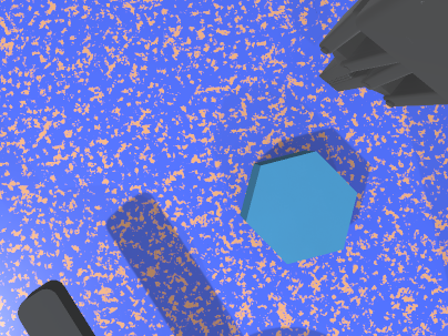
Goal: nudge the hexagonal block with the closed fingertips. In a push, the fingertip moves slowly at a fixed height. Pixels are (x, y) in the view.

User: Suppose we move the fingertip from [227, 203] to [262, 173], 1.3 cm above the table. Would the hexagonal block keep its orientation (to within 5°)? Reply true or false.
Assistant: false
